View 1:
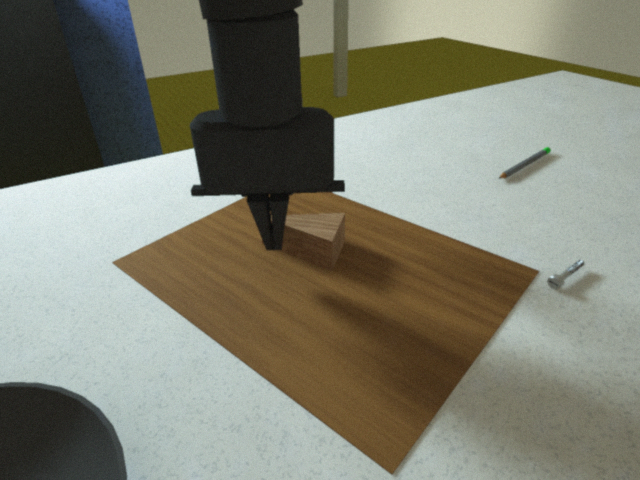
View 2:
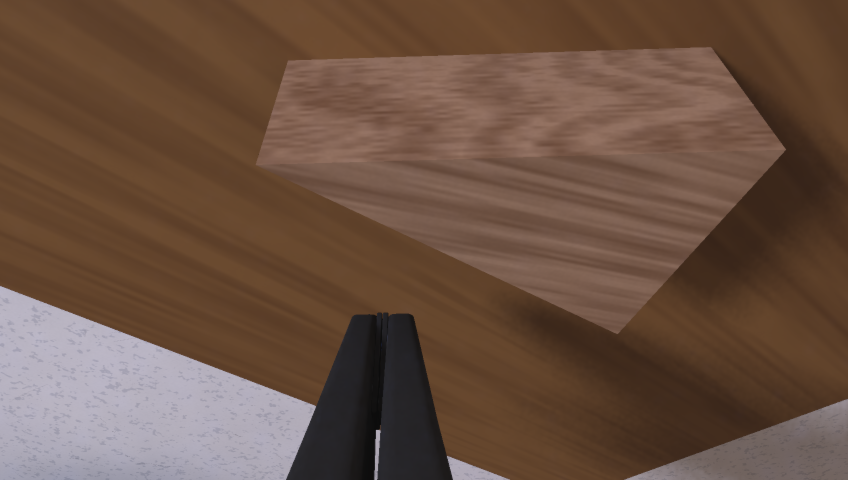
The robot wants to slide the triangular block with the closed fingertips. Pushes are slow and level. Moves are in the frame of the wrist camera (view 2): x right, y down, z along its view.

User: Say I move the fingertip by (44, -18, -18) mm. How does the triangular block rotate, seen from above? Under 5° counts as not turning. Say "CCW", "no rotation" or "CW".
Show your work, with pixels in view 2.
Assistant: The push goes from (383, 322) to (614, 236).
In view 2, it goes mostly right.
The center of mass is at (544, 170). Projected to the push's height, it's at (554, 211).
The push's line passes below the center of mass.
Pushing right, below the center of mass, turns it counterclockwise.
Answer: CCW
